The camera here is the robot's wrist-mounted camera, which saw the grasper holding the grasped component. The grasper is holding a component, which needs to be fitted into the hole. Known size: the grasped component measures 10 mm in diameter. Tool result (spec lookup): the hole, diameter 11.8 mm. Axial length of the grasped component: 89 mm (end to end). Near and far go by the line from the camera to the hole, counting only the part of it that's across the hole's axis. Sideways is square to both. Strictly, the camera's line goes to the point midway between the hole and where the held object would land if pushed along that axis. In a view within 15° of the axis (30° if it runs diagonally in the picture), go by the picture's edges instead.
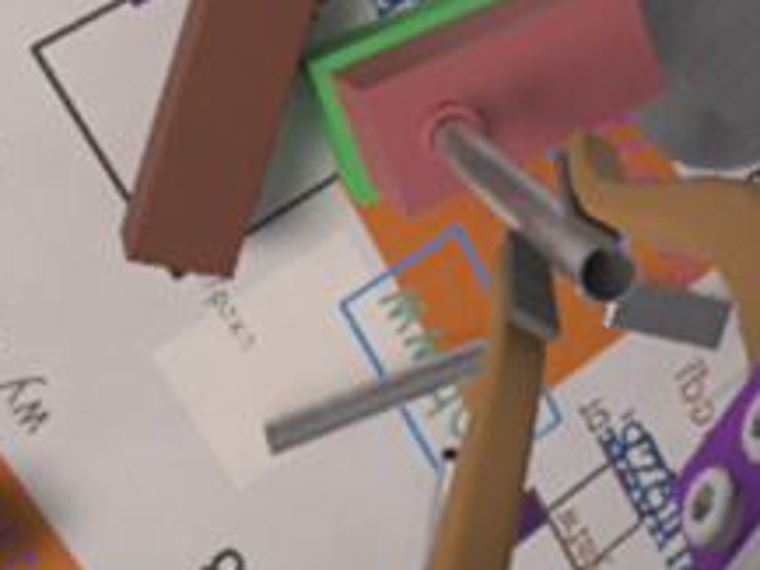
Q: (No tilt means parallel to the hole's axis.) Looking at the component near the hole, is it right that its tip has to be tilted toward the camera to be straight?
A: Yes
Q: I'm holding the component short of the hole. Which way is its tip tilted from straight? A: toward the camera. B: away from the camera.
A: B
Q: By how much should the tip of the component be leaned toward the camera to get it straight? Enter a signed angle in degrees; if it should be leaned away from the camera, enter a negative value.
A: 6°
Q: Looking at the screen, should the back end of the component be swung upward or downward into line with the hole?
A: upward
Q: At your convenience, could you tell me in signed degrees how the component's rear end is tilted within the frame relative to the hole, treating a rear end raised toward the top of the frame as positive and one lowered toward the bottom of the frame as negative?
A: -4°
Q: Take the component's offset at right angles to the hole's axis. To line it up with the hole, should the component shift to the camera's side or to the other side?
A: the other side
